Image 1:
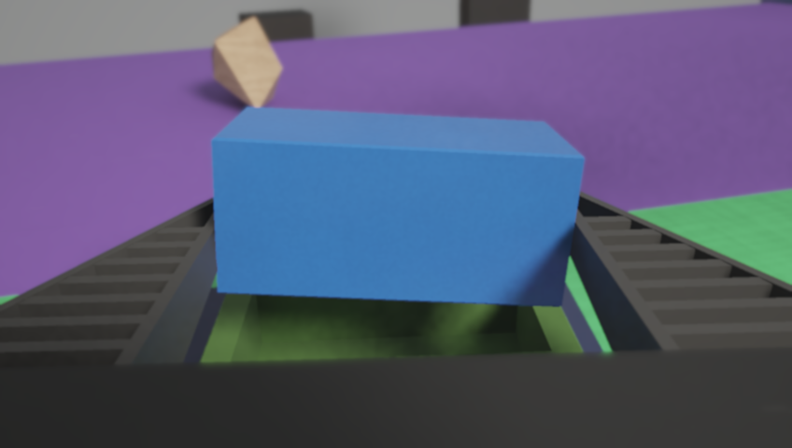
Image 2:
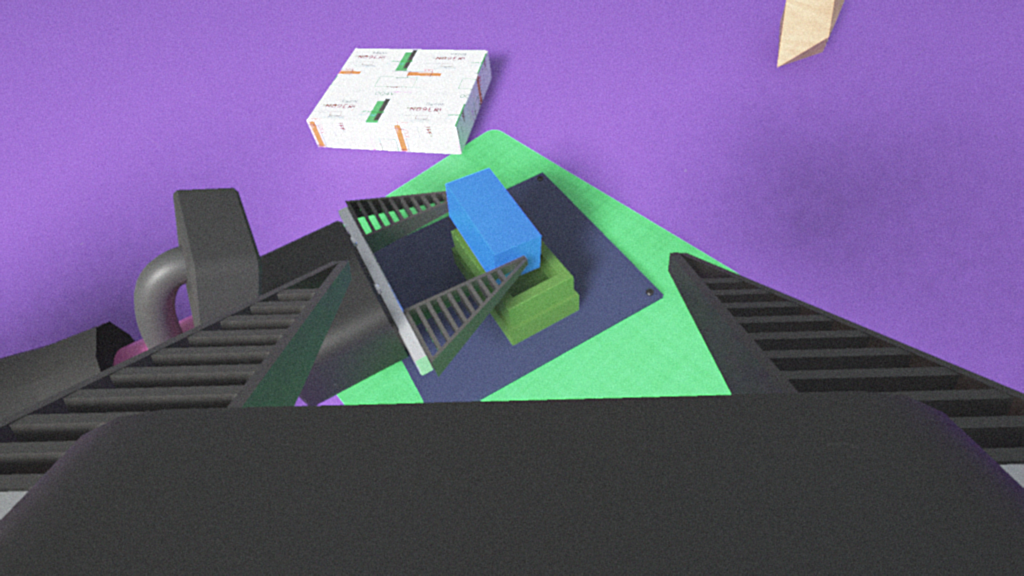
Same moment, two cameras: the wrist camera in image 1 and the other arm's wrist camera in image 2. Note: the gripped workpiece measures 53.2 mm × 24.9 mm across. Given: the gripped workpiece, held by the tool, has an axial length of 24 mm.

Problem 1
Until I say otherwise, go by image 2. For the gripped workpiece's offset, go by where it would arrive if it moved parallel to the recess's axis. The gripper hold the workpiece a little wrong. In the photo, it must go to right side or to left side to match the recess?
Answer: Right side
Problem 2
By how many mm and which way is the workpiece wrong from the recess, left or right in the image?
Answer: 7.4 mm left
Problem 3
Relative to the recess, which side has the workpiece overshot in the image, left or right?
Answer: Left
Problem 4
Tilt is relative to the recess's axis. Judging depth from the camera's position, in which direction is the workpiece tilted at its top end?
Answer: Toward the camera's position
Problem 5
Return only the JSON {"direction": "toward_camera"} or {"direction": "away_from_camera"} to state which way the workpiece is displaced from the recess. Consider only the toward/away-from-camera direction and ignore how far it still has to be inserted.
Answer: {"direction": "toward_camera"}
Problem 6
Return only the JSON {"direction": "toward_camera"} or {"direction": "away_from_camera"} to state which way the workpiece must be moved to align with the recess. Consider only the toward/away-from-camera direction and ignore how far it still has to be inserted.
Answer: {"direction": "away_from_camera"}
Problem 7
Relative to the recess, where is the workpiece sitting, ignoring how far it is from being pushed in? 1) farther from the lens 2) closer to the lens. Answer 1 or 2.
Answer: 2
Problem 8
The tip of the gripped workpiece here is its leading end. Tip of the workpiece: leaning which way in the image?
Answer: Left
